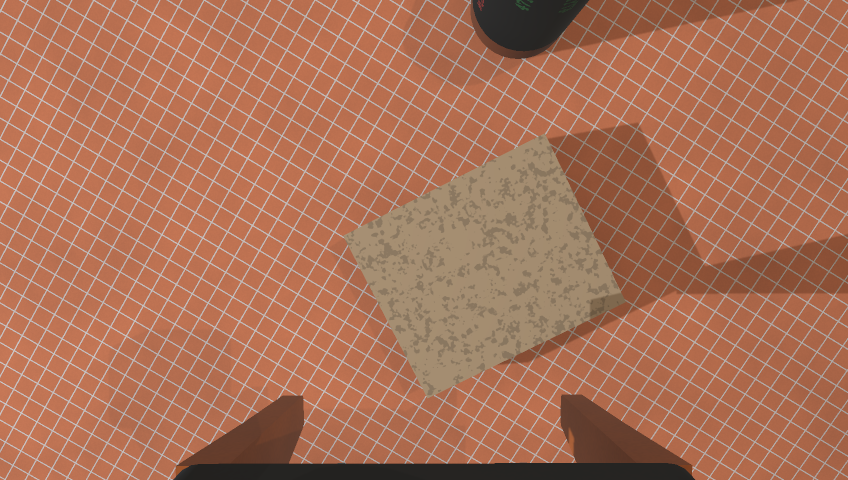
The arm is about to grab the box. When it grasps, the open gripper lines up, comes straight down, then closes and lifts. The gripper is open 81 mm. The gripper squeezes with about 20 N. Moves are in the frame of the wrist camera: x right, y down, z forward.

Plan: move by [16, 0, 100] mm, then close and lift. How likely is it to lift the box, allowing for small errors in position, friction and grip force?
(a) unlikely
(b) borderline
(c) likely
a

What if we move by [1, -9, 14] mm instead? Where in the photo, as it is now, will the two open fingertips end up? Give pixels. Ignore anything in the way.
[316, 370] and [553, 369]

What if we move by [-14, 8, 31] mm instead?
[285, 405] and [501, 404]

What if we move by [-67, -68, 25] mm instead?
[134, 199] and [357, 198]

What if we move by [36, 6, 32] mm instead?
[418, 398] and [634, 397]

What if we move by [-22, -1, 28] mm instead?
[260, 383] and [479, 382]

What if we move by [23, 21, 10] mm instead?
[380, 462] and [623, 462]

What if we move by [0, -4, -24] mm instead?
[283, 422] and [584, 421]

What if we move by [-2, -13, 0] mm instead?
[298, 369] and [555, 368]
